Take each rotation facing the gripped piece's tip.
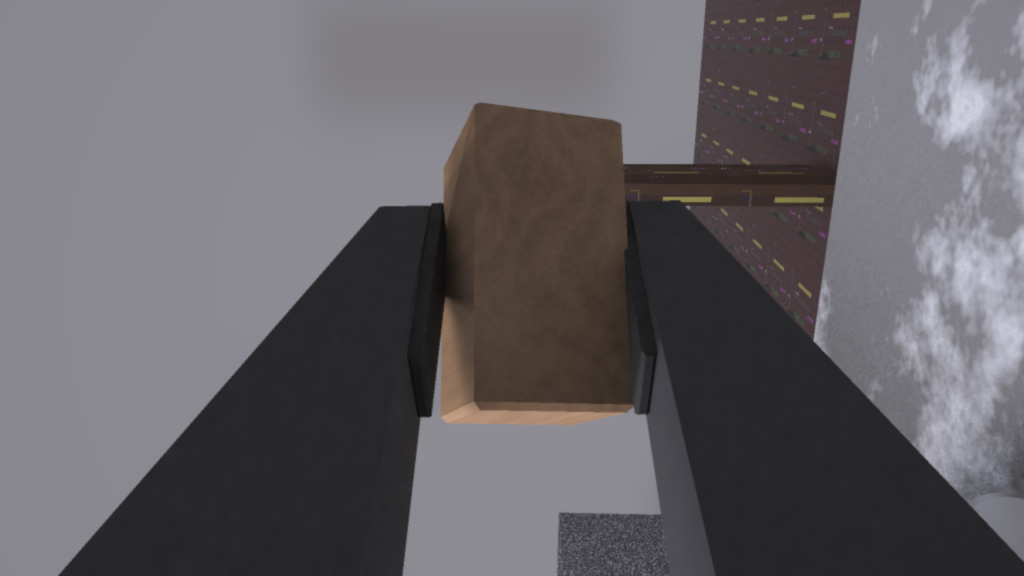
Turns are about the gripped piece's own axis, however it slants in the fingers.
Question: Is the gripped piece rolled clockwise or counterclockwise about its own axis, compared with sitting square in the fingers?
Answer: Counterclockwise
